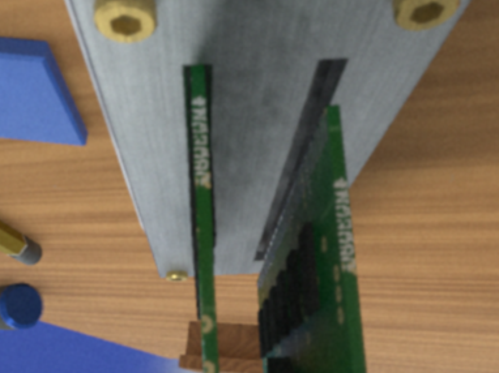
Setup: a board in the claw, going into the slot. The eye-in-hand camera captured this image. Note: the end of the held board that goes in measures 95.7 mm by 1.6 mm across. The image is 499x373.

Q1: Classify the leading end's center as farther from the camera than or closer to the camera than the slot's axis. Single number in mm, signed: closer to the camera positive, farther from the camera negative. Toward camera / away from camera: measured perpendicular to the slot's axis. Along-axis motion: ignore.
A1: 0
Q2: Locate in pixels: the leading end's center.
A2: (281, 227)
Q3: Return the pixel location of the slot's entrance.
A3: (281, 202)
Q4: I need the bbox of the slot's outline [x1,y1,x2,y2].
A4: [254, 67, 341, 261]
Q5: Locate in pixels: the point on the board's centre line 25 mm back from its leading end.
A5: (291, 351)
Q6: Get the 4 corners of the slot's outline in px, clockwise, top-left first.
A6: (319, 68), (341, 67), (264, 260), (254, 261)
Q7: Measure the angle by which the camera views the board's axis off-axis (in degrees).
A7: 73 deg
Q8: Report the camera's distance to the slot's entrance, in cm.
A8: 12.1 cm
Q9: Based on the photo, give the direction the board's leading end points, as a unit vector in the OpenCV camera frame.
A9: [-0.05, -0.98, 0.18]
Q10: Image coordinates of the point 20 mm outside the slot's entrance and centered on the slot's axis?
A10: (288, 299)
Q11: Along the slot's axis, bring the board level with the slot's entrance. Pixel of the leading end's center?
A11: (279, 202)
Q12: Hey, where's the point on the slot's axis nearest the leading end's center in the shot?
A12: (282, 226)
